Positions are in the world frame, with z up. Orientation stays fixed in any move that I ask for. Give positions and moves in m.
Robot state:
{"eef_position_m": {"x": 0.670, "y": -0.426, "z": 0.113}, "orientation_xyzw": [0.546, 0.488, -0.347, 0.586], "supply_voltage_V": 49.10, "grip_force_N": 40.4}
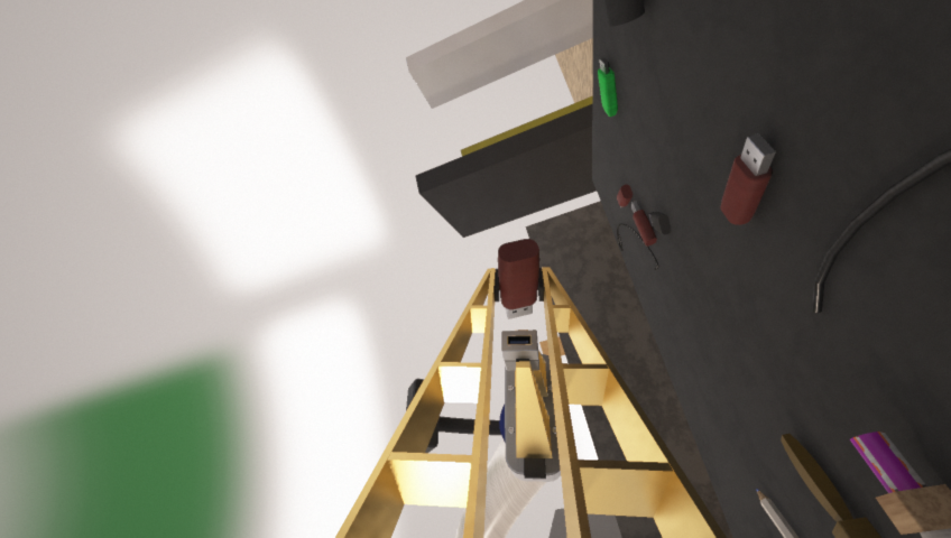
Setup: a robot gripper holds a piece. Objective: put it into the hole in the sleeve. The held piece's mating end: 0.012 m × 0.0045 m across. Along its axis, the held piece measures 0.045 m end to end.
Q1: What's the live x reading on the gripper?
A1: 0.670

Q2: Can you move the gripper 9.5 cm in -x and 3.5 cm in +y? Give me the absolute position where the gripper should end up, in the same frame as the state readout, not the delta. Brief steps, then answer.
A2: Now at {"x": 0.670, "y": -0.426, "z": 0.113}
Move by {"x": -0.095, "y": 0.035, "z": 0.000}
x: 0.670 - 0.095 = 0.575
y: -0.426 + 0.035 = -0.391
z: 0.113 + 0.000 = 0.113
So: {"x": 0.575, "y": -0.391, "z": 0.113}
